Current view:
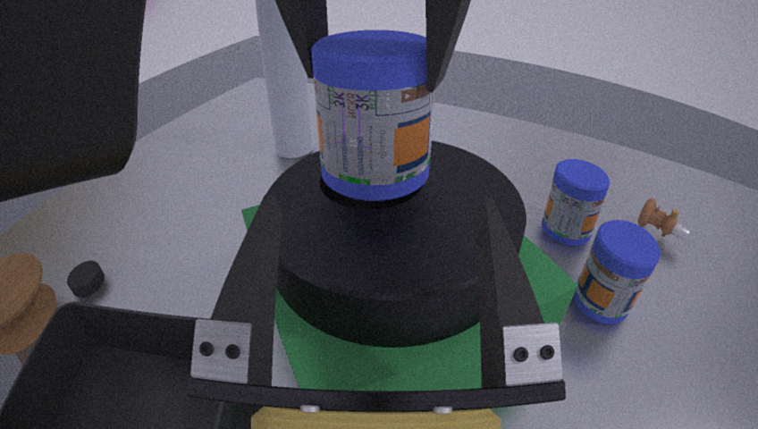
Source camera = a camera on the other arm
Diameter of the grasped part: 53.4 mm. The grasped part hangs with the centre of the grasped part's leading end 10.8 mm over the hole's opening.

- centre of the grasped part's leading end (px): (375, 172)

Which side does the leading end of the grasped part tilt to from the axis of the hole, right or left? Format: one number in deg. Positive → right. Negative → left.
-1
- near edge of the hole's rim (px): (372, 209)
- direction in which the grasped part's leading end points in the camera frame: [0.00, 0.79, 0.61]
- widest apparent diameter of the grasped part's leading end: 98 px
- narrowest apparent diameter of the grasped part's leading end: 52 px

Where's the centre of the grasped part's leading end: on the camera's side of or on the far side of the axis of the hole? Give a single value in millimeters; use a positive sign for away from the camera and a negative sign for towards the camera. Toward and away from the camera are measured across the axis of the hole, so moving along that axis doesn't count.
-11.6

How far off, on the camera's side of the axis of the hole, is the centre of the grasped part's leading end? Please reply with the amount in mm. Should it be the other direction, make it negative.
11.6
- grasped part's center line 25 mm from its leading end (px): (374, 126)

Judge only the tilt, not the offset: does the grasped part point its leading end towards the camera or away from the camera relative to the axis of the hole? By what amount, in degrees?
0°
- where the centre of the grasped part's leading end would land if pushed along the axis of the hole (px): (375, 190)
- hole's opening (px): (371, 178)
